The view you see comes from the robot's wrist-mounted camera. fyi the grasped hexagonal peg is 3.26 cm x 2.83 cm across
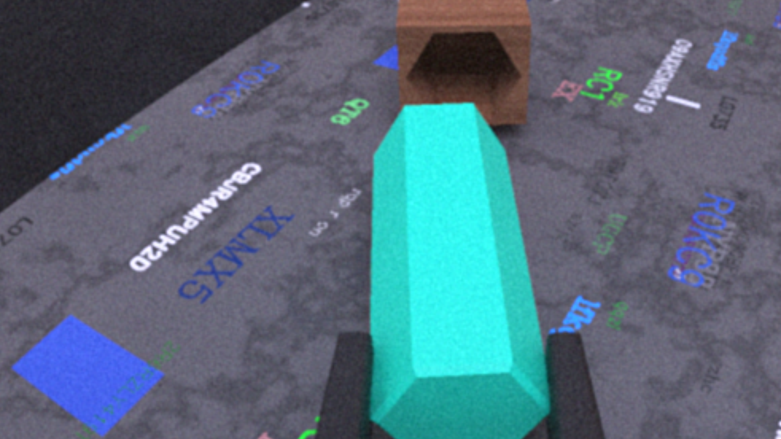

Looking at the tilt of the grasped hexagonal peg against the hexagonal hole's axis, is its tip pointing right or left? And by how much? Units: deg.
3° left

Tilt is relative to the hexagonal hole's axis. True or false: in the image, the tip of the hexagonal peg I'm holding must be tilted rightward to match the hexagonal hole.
True

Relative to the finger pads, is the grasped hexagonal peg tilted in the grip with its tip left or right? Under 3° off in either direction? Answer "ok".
Left

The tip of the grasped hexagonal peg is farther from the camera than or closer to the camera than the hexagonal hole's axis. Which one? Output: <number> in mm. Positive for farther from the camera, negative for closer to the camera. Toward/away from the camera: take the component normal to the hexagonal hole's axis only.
-0.5

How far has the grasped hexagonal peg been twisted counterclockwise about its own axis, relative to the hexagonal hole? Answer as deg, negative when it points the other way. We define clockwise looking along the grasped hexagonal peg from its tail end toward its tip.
0

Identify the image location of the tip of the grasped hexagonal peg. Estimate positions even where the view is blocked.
(439, 149)

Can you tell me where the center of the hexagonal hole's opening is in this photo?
(463, 77)

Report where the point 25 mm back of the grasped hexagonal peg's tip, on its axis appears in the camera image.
(444, 214)

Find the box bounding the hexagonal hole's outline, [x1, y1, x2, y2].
[408, 32, 518, 119]

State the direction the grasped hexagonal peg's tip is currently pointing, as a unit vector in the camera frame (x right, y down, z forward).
[-0.07, -0.59, 0.80]

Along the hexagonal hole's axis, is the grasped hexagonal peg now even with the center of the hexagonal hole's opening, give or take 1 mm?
No

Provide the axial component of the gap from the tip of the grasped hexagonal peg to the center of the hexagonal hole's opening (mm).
36.3

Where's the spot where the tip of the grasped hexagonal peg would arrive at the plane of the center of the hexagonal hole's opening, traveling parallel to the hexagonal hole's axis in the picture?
(439, 76)
